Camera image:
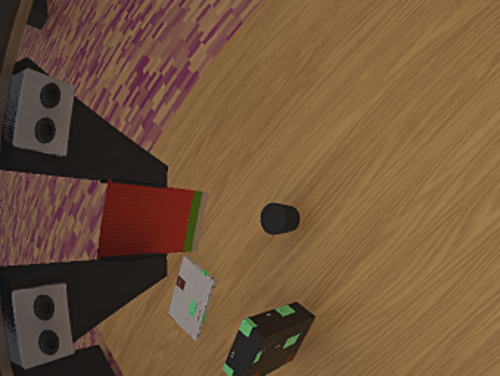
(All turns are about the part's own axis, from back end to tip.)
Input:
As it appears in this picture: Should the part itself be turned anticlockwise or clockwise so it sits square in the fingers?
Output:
Anticlockwise
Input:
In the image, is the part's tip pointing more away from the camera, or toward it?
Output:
Away
